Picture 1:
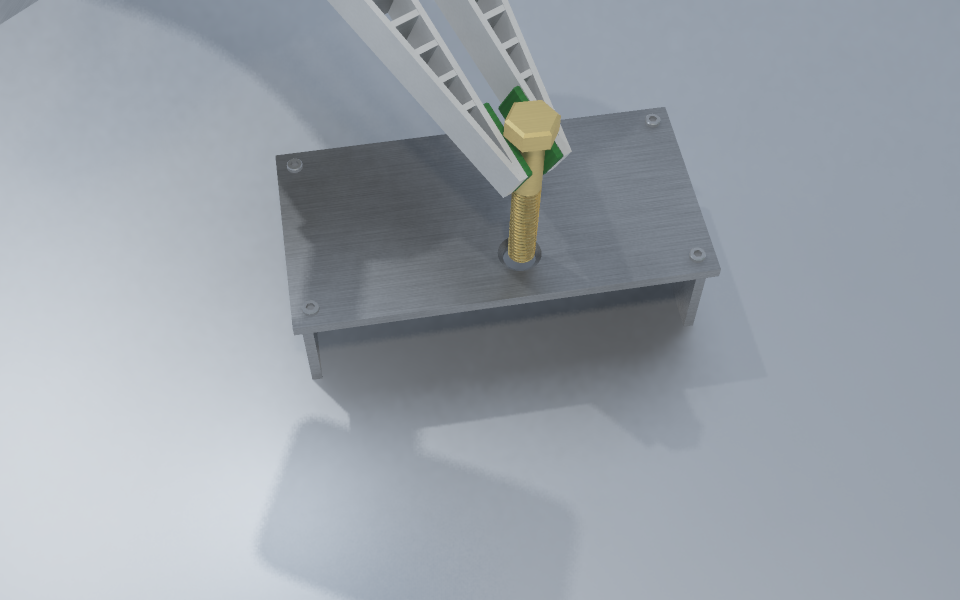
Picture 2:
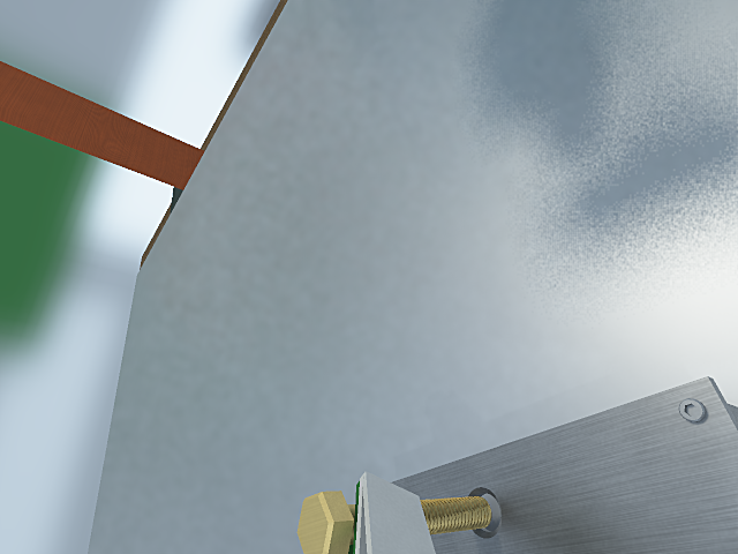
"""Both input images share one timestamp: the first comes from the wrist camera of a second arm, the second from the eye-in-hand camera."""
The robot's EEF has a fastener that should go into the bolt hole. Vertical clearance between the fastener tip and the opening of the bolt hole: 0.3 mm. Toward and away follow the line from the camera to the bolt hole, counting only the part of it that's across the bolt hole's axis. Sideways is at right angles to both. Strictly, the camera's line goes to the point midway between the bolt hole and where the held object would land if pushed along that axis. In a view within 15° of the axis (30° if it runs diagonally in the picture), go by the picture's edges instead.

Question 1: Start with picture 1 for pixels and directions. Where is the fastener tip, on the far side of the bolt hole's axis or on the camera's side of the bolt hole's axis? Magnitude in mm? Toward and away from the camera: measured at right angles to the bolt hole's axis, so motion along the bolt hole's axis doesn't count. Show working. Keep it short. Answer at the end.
Picture 1: tip at [521, 252], bolt hole at [519, 253]
Picture 2: tip at [481, 511], bolt hole at [483, 512]
Let g be the gap along the axis, d the offset away from picture 1's camera, and s the offset to the right in picture 1
s ≈ 0.5 mm
In picture 1 it looks 0.1 mm out along the axis: 0.59 g + 0.81 d = 0.1
In picture 2 it looks -0.1 mm across the axis (down is positive): 1.0 d - 0.09 s = -0.1
Solving: g = 0.2 mm, d = -0.1 mm
So: Camera's side, 0.1 mm
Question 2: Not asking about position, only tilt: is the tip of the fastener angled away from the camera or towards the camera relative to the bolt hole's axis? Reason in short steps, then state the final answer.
If it were straight, the fastener would be seen about 36° from end-on
It's seen about 39° from end-on
Its rear end leans 39 - 36 = 3° away from the camera, so its tip points towards the camera
So: Towards
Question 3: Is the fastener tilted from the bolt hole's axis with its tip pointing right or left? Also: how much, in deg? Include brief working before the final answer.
Tip at [521, 252]
50 mm back along its center line: [531, 129]
If it were straight, that would be at [527, 134]
The difference has a component of 3.8 px right
At about 3.99 px/mm, that's 3.8 / 3.99 = 1.0 mm
Its rear end leans asin(1.0 / 50) = 1° that way, so its tip points left
So: Left, 1 degree
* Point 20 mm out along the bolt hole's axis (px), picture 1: [521, 209]
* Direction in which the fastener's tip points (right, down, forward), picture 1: [-0.03, 0.59, 0.81]
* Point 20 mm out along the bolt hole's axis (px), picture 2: [432, 513]
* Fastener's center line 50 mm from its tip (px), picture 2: [329, 526]
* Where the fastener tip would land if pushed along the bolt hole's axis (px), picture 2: [481, 511]
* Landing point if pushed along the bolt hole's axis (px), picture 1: [521, 253]
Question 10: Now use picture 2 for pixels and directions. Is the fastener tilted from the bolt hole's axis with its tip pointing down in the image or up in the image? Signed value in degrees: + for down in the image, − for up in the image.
-2
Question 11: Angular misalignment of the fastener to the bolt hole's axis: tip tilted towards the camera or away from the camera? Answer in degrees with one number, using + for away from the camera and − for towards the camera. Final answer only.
-1
